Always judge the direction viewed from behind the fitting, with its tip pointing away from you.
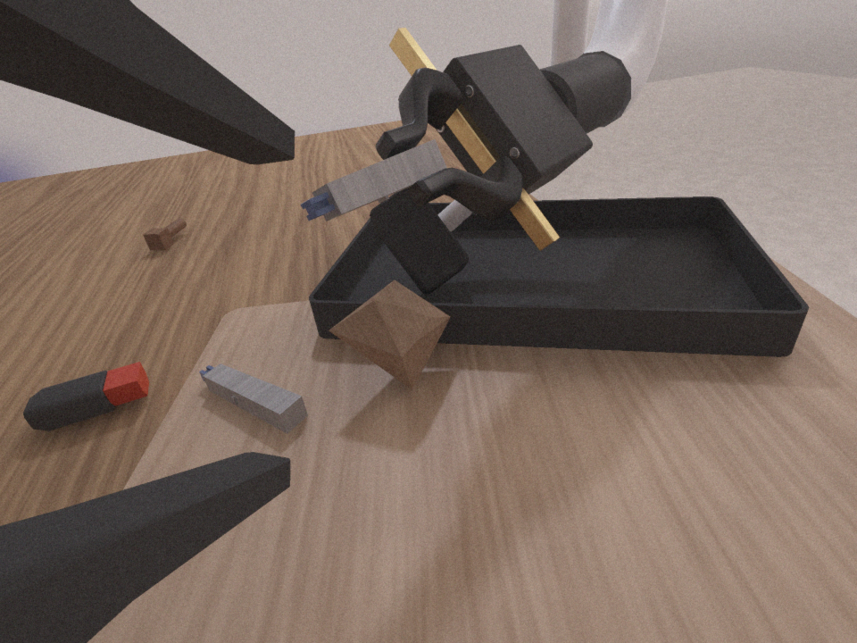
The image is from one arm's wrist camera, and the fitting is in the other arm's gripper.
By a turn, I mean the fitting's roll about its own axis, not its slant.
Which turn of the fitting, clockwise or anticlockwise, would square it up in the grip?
Clockwise

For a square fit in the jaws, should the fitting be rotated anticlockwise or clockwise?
Clockwise
